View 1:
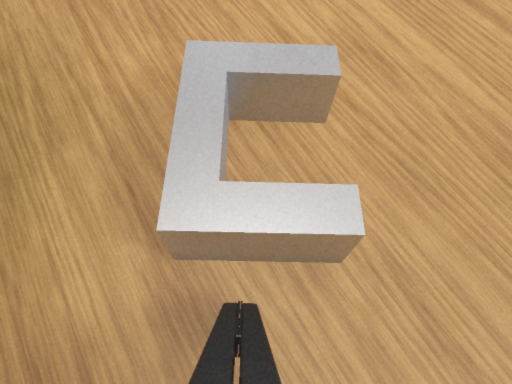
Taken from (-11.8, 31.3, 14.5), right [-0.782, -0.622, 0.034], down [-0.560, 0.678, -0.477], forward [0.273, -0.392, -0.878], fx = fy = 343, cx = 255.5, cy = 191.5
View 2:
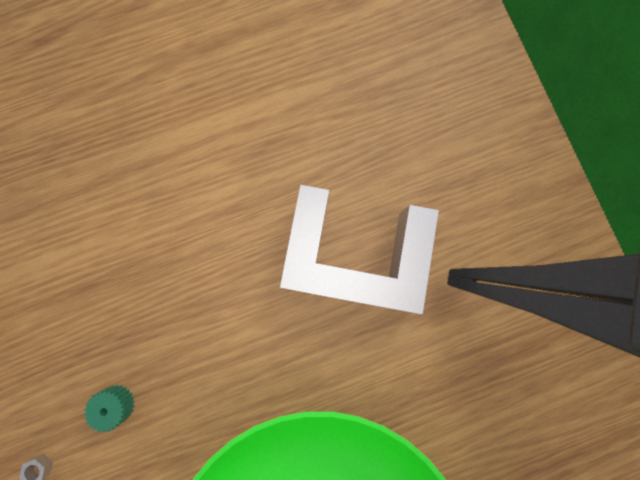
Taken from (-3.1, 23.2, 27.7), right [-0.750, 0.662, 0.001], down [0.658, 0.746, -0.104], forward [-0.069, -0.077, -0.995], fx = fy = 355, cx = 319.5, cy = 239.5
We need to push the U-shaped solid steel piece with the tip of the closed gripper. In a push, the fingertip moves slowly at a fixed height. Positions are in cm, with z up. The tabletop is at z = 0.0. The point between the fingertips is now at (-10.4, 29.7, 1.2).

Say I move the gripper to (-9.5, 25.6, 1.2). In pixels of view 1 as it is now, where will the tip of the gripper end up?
(287, 219)

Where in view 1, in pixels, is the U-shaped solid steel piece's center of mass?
(243, 145)

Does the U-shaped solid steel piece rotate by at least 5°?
Yes.

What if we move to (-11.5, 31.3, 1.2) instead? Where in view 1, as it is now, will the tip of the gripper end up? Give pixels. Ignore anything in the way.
(235, 369)

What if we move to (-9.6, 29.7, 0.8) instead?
(224, 299)
